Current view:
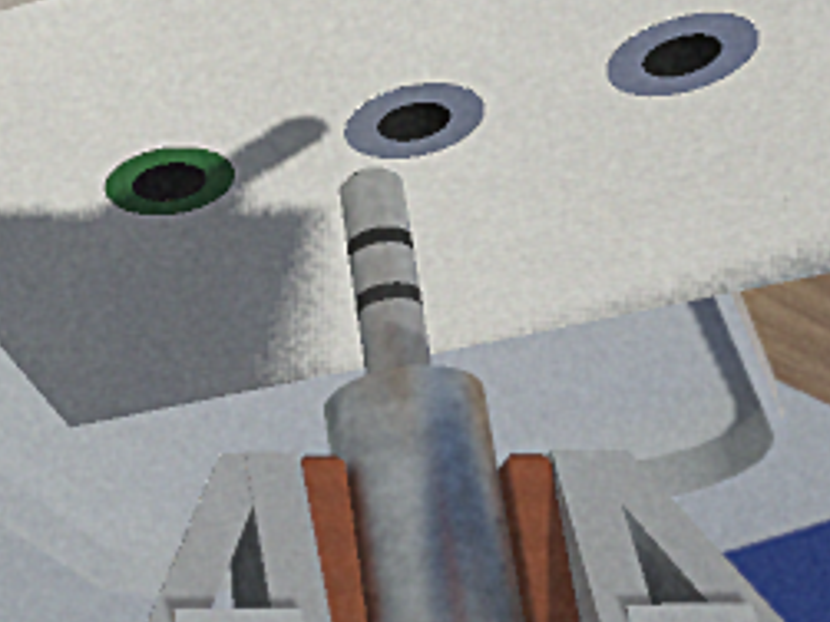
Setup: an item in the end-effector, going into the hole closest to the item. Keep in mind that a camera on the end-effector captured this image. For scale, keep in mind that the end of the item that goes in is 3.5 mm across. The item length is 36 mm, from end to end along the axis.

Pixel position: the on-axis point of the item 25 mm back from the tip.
[432, 594]
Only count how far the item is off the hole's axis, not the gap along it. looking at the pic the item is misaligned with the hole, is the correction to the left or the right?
to the right
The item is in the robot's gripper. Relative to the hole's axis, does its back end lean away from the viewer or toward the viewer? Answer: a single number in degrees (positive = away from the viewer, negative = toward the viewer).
-1
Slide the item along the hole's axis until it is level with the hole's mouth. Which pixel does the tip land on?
[356, 95]
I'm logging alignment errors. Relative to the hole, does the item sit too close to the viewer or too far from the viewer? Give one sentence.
It sits too close to the viewer.
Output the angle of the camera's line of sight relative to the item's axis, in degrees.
59 degrees
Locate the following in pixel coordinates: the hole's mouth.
[413, 121]
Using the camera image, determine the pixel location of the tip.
[369, 178]
